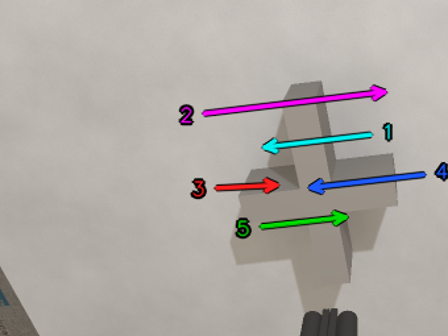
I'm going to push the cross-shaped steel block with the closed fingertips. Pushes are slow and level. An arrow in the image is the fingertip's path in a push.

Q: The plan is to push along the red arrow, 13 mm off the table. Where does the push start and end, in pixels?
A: From (217, 188) to (276, 185)

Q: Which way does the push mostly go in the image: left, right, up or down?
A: right

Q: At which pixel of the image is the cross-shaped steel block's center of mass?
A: (321, 187)

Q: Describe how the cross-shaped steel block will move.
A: It slides along with almost no turn.
